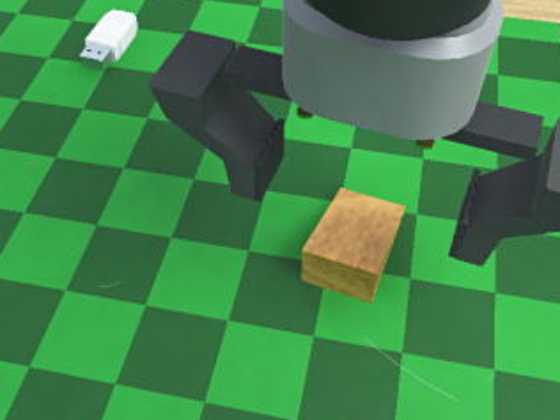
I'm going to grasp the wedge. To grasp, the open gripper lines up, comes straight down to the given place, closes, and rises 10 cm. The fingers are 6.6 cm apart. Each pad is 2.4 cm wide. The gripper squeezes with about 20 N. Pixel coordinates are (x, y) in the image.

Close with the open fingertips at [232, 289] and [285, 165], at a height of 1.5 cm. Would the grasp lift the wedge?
No
